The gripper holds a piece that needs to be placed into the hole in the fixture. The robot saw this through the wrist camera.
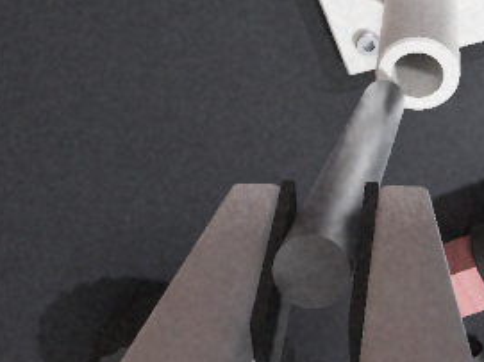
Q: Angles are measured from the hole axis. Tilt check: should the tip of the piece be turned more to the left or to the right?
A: left

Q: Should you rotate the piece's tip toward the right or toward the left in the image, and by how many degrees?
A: Toward the left, 3°

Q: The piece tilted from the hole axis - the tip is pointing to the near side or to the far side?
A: far side

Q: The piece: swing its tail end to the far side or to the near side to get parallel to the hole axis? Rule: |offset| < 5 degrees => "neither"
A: far side

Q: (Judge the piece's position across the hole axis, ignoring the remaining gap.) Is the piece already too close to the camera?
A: No

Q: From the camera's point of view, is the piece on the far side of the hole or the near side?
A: The far side
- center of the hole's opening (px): (417, 75)
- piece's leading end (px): (383, 100)
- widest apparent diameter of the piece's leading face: 43 px
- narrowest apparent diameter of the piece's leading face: 42 px
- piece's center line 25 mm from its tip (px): (367, 140)
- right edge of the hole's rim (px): (443, 77)
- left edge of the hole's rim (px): (390, 73)
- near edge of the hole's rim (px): (419, 52)
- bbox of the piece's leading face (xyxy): [362, 79, 405, 121]
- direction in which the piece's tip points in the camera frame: [0.04, -0.23, 0.97]
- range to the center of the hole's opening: 15.1 cm
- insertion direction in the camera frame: [0.03, -0.56, 0.82]
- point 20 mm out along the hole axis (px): (412, 156)
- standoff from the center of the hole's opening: 0.1 cm
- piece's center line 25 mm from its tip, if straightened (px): (372, 208)
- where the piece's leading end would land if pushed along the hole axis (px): (384, 96)
